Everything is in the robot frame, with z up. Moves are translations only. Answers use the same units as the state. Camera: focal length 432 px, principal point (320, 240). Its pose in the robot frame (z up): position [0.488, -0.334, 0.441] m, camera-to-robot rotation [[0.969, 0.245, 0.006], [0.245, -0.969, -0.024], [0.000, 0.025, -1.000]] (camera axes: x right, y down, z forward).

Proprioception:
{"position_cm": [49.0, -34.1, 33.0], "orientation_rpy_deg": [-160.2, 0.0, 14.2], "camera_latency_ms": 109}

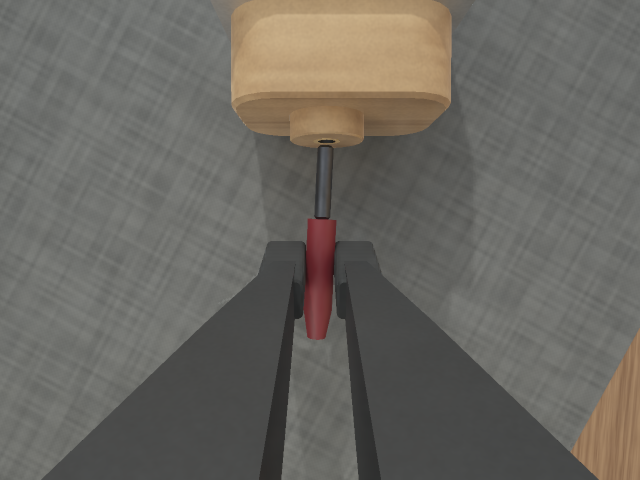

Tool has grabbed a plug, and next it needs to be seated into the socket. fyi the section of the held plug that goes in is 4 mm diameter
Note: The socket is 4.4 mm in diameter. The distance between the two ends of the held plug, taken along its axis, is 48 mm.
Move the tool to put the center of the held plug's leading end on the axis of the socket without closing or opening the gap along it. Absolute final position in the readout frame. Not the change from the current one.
[49.0, -34.1, 32.9]
